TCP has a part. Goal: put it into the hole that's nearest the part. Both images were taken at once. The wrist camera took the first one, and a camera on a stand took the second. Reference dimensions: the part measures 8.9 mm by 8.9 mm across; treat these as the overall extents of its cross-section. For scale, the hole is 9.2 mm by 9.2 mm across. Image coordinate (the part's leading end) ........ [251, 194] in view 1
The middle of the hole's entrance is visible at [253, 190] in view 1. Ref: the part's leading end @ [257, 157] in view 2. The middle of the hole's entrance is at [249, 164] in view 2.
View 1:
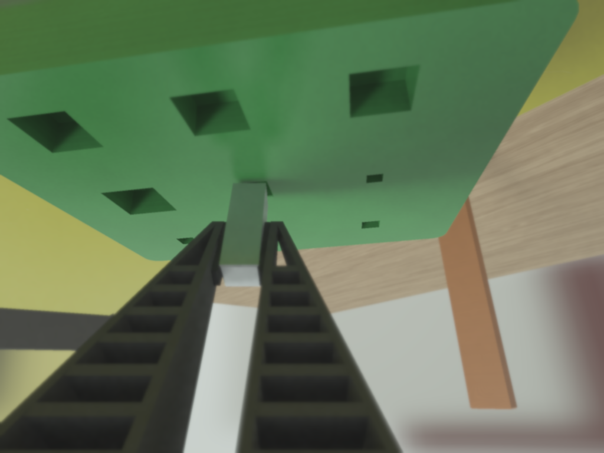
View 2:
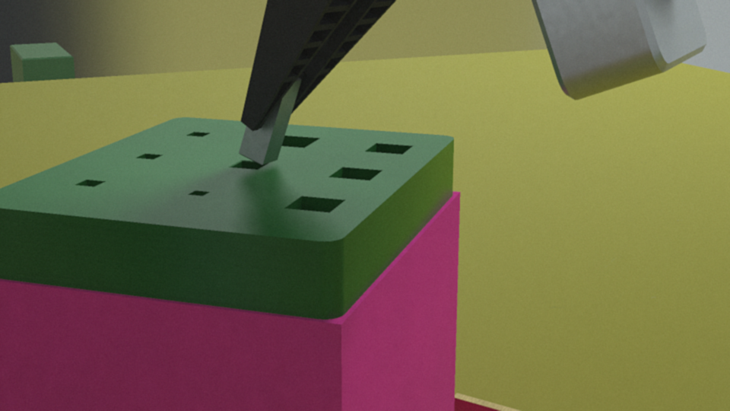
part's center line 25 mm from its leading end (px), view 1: [242, 268]
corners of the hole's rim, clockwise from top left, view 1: [233, 184], [266, 181], [272, 196], [242, 199]
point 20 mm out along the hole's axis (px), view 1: [253, 256]
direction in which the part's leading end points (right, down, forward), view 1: [0.00, -0.76, 0.65]
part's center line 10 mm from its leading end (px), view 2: [266, 127]
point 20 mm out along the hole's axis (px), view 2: [247, 100]
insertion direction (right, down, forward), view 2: [0.00, 0.96, 0.28]
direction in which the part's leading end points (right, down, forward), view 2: [-0.30, 0.88, 0.36]
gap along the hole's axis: 3 mm
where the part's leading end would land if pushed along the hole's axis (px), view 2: [258, 165]
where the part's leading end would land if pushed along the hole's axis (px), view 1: [251, 186]
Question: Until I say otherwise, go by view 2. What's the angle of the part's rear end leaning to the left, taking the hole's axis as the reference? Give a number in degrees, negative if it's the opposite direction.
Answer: -17
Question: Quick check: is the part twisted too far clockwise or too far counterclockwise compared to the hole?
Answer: clockwise
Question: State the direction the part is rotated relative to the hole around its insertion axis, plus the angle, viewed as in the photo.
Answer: clockwise, 8°
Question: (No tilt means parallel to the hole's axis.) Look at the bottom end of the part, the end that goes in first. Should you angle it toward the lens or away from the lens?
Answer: toward
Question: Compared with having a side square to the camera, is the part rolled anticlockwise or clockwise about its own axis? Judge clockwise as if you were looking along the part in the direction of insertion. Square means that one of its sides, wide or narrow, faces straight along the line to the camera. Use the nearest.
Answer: clockwise
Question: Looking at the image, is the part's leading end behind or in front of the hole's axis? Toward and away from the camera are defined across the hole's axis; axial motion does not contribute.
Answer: in front
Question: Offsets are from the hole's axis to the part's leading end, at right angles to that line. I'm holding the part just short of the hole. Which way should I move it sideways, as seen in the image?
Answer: Left.
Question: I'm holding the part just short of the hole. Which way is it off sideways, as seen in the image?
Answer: Right.
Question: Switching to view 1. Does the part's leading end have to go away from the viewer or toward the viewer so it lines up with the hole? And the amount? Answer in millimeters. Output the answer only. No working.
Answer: away, 3 mm
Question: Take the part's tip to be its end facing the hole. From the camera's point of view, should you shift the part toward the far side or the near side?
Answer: The far side
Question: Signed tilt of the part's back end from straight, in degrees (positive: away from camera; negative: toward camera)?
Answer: -18°
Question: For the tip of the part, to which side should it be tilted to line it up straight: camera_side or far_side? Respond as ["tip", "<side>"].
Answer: ["tip", "camera_side"]
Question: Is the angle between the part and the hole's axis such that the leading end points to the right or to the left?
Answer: right
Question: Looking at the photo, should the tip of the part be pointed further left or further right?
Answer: It should be pointed further left.
